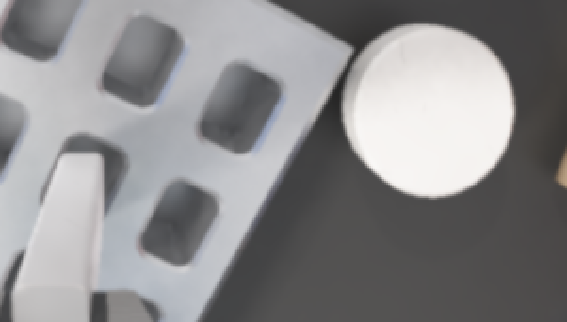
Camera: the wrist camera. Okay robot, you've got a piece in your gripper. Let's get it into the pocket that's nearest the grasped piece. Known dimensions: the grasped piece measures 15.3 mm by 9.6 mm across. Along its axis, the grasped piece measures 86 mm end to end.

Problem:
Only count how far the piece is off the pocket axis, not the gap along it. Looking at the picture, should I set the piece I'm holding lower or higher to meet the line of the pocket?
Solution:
higher

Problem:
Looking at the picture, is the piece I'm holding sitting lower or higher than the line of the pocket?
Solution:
lower

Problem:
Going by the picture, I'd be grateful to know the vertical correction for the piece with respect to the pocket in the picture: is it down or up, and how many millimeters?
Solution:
Up, 1.1 mm

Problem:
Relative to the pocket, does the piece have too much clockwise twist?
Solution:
No.

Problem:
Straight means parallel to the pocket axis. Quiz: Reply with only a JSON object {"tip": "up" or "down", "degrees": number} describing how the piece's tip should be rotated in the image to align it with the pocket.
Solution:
{"tip": "up", "degrees": 2}
